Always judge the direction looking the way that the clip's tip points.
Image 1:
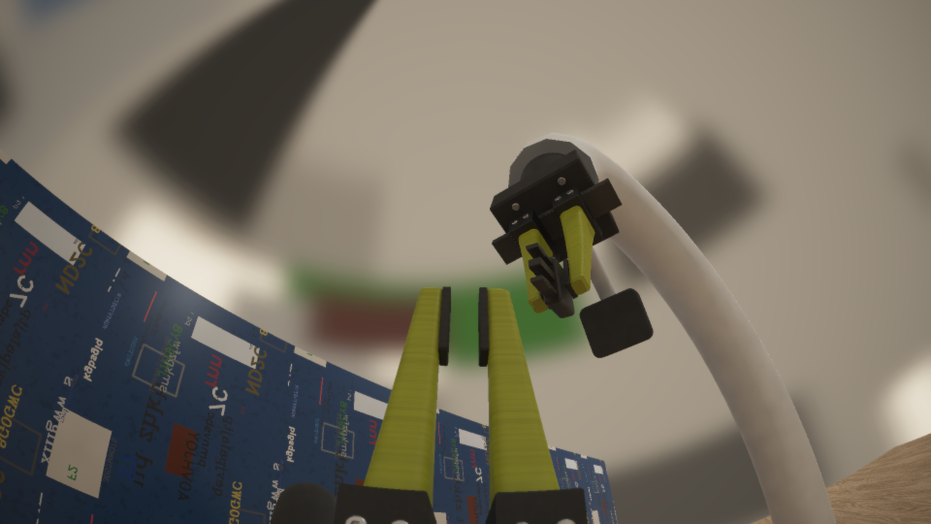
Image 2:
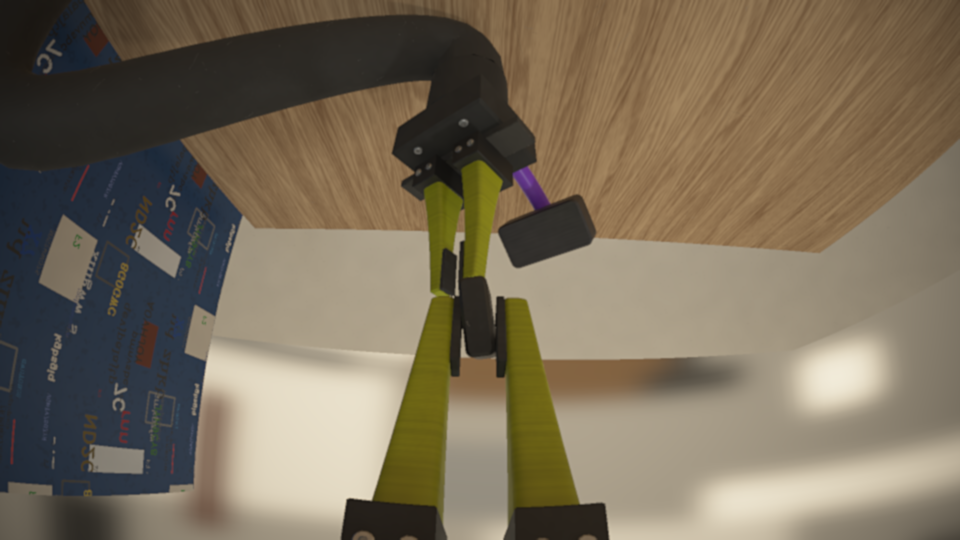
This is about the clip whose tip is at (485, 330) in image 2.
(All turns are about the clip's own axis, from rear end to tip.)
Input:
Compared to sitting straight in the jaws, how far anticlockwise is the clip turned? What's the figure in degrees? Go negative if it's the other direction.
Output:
8
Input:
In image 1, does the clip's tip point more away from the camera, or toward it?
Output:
Toward
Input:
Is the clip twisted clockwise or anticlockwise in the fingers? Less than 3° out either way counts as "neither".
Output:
Anticlockwise
